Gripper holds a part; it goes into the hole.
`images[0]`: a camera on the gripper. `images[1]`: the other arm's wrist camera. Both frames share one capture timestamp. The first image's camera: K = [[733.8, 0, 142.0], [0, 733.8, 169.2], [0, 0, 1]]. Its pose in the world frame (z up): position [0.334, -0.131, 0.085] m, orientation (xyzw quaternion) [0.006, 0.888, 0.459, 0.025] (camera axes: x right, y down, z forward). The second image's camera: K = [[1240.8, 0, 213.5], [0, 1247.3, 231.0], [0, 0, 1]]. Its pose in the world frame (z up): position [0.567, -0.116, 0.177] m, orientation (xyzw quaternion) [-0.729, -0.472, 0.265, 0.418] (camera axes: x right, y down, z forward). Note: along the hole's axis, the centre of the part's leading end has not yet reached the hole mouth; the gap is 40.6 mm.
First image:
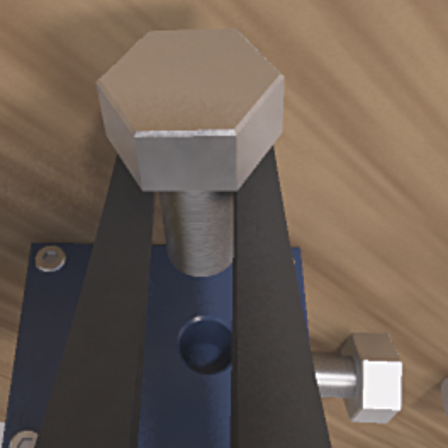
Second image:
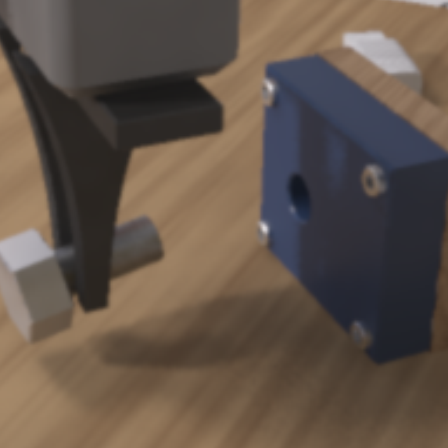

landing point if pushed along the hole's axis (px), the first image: (195, 342)

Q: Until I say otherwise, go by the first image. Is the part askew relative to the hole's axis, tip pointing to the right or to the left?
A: right

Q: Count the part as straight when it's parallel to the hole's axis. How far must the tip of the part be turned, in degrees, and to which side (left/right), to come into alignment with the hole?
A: 5 degrees, left
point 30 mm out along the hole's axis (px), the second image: (189, 222)
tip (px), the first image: (201, 247)
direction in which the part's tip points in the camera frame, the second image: [0.87, -0.36, 0.34]
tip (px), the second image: (152, 237)
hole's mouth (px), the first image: (207, 344)
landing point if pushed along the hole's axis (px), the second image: (303, 204)
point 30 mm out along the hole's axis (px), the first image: (214, 279)
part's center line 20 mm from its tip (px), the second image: (76, 268)
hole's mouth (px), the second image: (298, 198)

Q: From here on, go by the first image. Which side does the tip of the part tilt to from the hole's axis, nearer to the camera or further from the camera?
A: nearer
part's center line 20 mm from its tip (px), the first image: (195, 164)
